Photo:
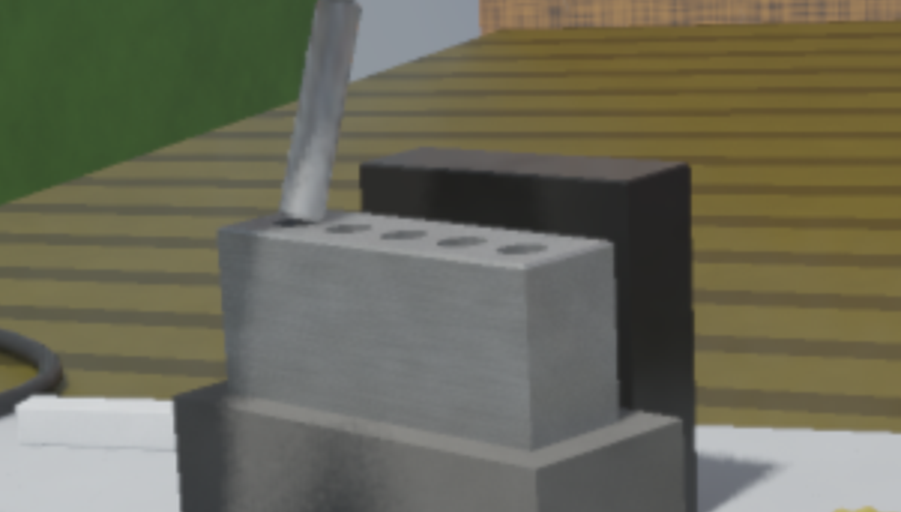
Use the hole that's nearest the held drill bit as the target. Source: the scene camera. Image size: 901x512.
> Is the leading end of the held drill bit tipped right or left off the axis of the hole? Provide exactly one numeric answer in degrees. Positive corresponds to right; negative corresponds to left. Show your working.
Leading end at x=300, y=218
30 mm back along its center line: x=327, y=69
If it were straight, that would be at x=291, y=69
The difference has a component of 36.5 px right
At about 5.07 px/mm, that's 36.5 / 5.07 = 7.2 mm
Its top leans asin(7.2 / 30) = 14° that way, so its leading end points left
Answer: -14
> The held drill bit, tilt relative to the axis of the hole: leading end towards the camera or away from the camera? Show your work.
If it were straight, the held drill bit would be seen about 80° from end-on
It's seen about 89° from end-on
Its top leans 89 - 80 = 9° away from the camera, so its leading end points towards the camera
Answer: Towards
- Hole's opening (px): x=296, y=222
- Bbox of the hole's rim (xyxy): [272, 217, 319, 227]
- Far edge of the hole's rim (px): x=295, y=218
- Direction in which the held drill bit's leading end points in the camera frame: [-0.16, 0.98, 0.14]
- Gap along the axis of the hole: 1.2 mm
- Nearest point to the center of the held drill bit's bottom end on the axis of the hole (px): x=295, y=216
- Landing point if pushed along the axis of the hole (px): x=300, y=224
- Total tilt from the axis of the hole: 17°
